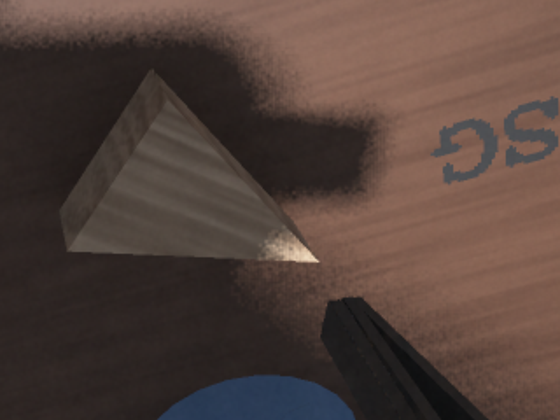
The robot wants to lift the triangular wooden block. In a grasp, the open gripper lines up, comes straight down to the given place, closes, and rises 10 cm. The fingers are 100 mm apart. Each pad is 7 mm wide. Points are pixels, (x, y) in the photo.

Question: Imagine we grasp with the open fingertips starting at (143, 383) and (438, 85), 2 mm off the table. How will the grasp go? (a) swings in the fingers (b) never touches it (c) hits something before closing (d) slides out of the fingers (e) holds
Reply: e
